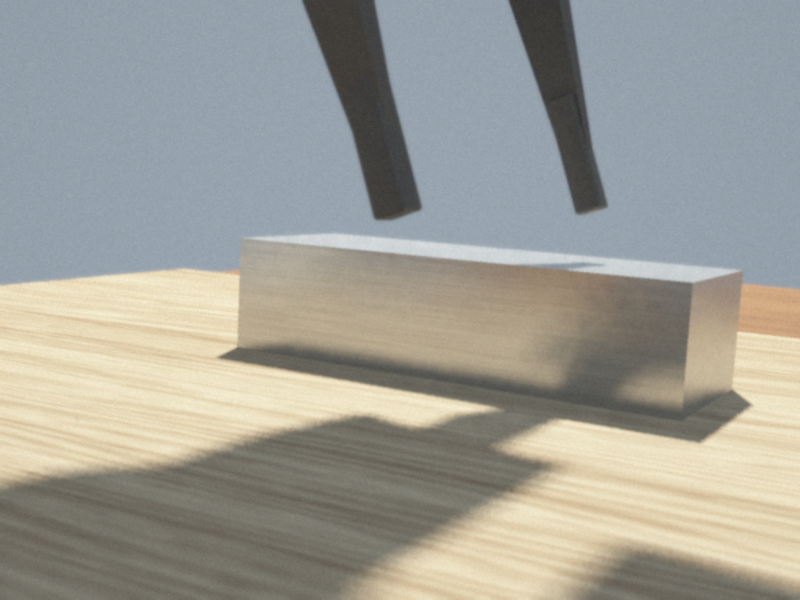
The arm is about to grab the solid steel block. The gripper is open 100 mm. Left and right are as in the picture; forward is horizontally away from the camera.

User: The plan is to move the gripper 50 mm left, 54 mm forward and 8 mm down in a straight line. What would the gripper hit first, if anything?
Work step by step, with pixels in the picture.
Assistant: Path of the gripper's tip: (513, 212) to (319, 223)
Height above the table: 48 mm to 40 mm
Nothing is in the way.
Answer: Nothing
